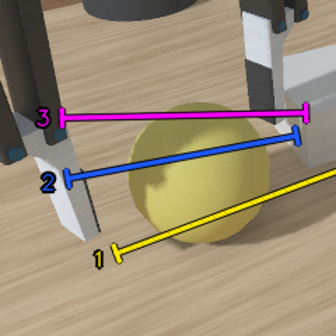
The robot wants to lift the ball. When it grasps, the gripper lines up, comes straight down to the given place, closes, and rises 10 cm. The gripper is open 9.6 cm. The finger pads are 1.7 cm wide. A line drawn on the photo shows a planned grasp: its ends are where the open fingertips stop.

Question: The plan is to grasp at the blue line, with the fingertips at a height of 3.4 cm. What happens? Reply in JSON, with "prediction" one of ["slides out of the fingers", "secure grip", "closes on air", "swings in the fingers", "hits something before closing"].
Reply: {"prediction": "secure grip"}
